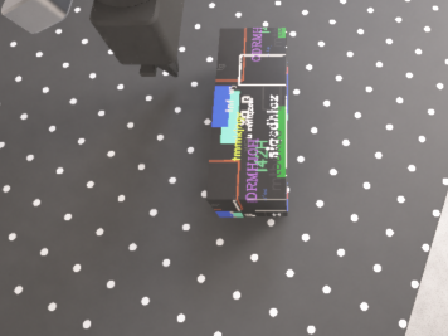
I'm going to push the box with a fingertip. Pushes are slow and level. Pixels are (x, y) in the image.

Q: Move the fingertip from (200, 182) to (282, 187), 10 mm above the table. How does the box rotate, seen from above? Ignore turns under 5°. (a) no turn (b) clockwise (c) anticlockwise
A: c
